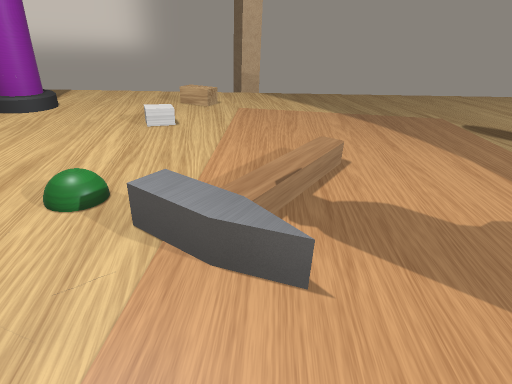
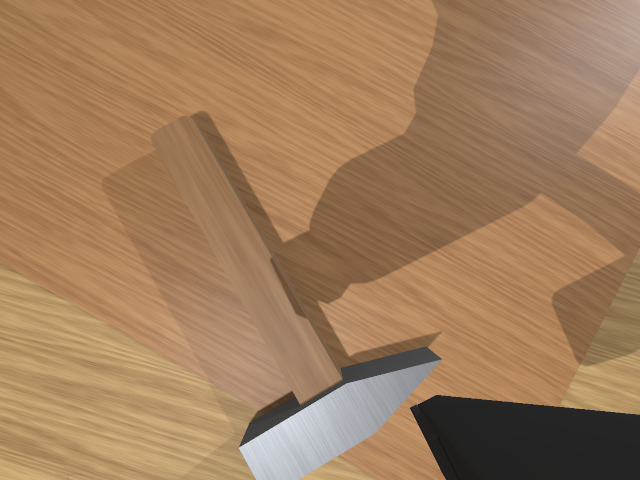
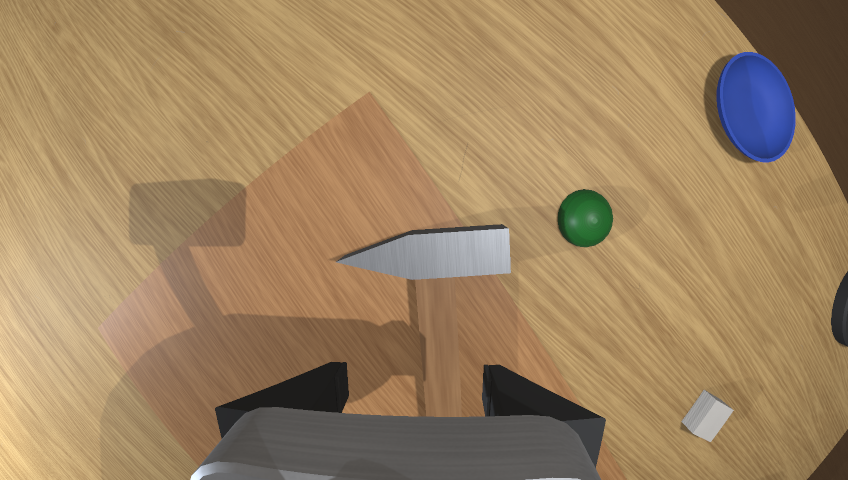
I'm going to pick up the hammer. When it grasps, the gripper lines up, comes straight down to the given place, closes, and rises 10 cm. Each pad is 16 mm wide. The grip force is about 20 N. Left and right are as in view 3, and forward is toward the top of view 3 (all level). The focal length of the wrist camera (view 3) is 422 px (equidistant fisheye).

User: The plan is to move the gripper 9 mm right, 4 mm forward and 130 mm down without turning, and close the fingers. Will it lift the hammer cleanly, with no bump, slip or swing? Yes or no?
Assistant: Yes
